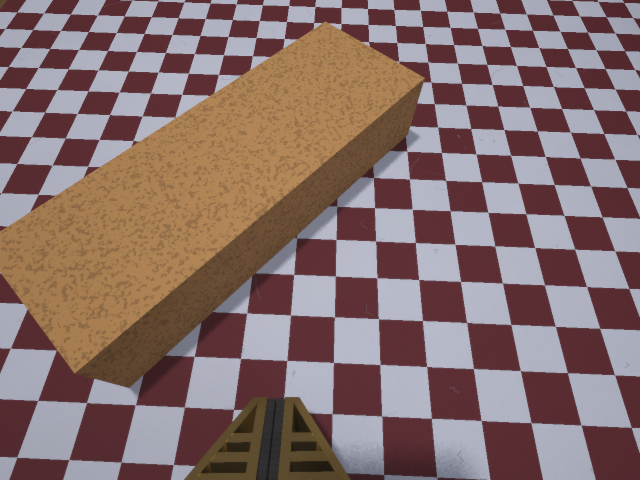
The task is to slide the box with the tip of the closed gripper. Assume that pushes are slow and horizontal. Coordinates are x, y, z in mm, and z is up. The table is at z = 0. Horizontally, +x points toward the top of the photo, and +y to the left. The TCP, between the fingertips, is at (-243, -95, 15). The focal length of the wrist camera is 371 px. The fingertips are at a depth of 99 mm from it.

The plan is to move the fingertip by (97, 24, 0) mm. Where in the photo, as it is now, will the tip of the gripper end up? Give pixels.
(227, 141)

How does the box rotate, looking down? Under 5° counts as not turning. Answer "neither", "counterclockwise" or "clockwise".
clockwise
